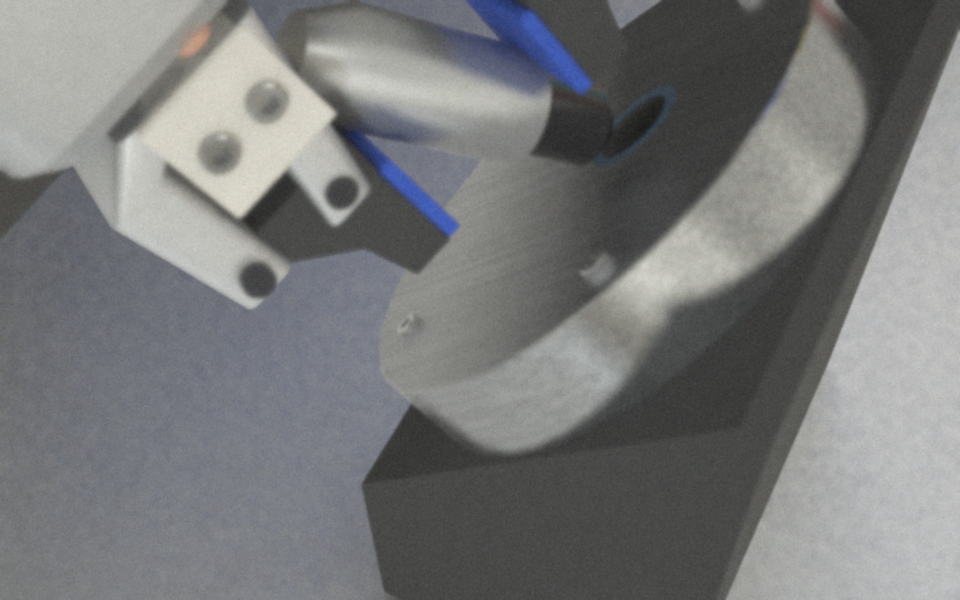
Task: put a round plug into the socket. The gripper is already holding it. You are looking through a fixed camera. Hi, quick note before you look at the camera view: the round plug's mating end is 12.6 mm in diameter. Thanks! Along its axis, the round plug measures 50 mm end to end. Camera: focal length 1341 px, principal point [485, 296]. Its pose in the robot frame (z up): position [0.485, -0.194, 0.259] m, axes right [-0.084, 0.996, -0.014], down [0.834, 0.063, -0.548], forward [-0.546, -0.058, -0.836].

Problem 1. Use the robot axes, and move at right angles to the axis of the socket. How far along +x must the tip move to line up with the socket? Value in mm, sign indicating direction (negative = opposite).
-3.9
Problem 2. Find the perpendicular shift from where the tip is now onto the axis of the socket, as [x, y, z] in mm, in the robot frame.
[-3.9, 2.3, 0.8]
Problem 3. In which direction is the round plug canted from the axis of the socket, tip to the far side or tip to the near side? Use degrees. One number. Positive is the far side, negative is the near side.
22
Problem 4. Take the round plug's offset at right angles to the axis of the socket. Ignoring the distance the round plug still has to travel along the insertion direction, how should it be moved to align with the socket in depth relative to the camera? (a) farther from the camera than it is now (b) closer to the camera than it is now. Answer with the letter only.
a
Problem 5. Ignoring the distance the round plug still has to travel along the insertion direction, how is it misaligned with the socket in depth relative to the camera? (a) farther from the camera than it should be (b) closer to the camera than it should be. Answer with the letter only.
b
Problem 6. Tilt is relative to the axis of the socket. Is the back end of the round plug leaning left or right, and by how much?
Left, 25°
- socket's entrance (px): [633, 126]
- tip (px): [595, 127]
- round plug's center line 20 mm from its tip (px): [482, 98]
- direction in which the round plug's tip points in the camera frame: [0.84, 0.13, 0.52]
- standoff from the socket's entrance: 4.8 mm
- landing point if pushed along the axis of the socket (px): [616, 148]
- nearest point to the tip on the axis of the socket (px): [612, 104]
